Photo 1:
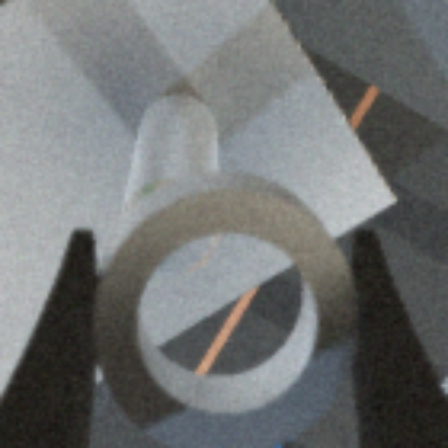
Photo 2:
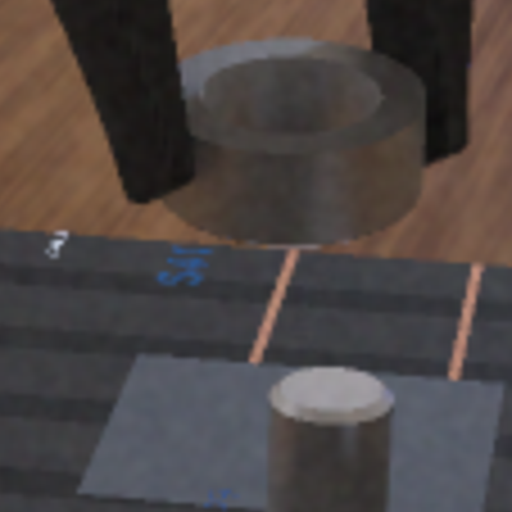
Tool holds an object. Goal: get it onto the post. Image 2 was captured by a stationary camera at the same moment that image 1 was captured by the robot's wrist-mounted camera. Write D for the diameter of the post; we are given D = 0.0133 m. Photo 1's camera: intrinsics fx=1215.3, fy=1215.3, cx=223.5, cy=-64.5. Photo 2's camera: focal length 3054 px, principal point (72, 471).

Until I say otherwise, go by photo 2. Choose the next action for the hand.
Tilt the object's back end 6 degrees farther from the camera, pivoting on its leading end. Shift the object 5.2 mm right and 3.7 mm farther from the camera. Then slide it straight on.

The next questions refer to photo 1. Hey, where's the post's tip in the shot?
(169, 231)

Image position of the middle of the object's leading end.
(220, 293)

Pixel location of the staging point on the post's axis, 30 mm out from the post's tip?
(161, 326)

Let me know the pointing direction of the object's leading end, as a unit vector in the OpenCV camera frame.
[-0.07, 0.00, 1.00]

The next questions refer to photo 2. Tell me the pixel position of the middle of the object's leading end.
(288, 186)

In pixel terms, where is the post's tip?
(331, 388)

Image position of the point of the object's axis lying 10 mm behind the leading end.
(290, 97)

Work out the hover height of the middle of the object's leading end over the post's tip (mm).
24.3 mm

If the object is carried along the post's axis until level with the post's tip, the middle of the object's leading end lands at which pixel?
(281, 401)

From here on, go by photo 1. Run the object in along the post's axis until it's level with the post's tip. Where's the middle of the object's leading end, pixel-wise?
(218, 221)
